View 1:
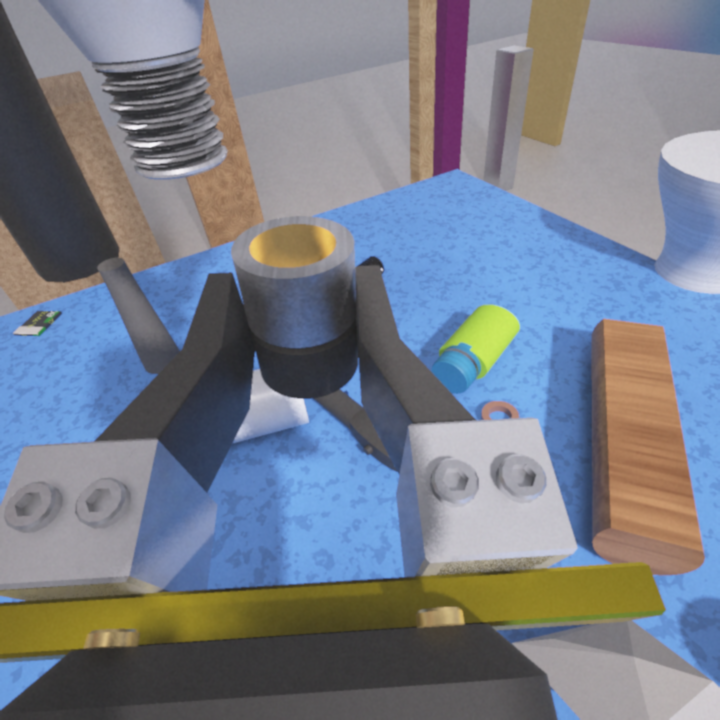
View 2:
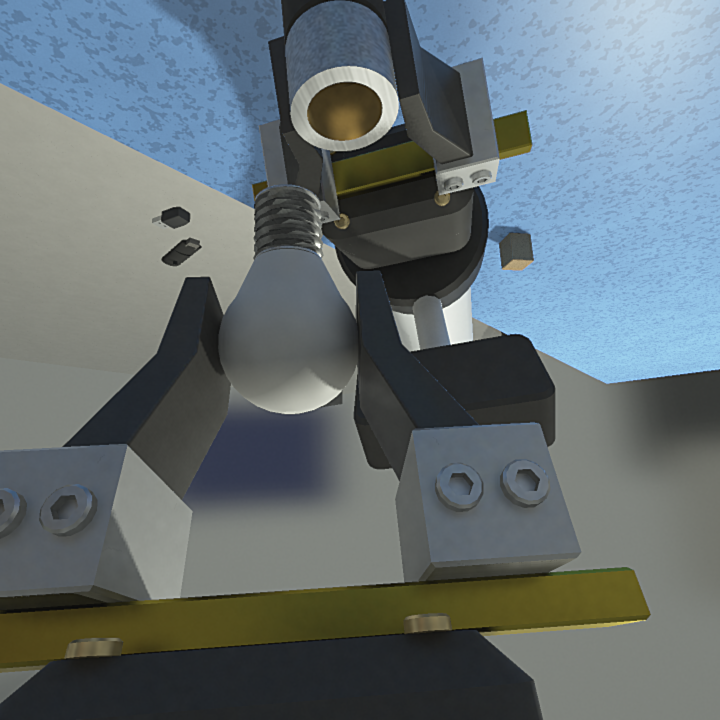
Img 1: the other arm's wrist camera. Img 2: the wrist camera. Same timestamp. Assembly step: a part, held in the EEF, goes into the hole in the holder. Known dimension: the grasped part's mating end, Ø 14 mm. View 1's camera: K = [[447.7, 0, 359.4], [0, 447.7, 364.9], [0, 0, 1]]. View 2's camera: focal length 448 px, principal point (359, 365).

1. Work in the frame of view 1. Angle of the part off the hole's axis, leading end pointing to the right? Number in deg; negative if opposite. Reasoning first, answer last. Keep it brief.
Leading end at (182, 162)
10 mm back along its center line: (157, 86)
If it were straight, that would be at (160, 86)
The difference has a component of 3.5 px to the left
At about 7.77 px/mm, that's 3.5 / 7.77 = 0.5 mm
Its rear end leans asin(0.5 / 10) = 3° that way, so its leading end points to the right
Answer: 3
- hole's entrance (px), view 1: (293, 244)
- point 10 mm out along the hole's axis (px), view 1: (285, 188)
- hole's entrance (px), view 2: (345, 113)
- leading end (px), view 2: (287, 203)
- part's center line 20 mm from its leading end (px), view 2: (289, 293)
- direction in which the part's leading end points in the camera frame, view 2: [-0.05, -0.97, 0.22]
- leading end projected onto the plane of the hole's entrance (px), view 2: (282, 139)
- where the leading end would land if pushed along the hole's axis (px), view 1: (208, 253)
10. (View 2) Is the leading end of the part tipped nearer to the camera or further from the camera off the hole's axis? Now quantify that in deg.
0 degrees
